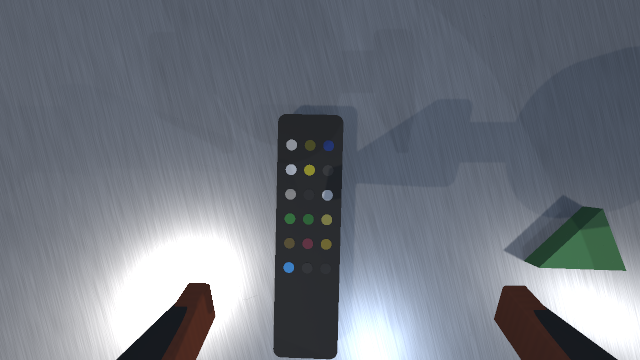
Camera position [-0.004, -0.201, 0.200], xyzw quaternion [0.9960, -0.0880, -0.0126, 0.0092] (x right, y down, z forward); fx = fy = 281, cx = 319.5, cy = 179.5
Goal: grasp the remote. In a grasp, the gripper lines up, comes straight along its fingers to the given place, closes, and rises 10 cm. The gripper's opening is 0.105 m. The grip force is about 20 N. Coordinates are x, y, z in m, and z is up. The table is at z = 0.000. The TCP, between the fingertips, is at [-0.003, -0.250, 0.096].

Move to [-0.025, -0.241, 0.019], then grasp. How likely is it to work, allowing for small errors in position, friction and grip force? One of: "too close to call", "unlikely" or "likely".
too close to call
